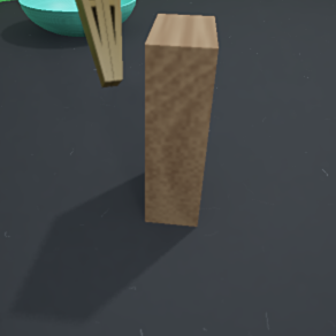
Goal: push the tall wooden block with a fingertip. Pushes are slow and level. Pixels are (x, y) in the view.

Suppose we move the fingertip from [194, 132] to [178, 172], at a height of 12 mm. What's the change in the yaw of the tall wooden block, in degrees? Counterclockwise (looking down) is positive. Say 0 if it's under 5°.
0
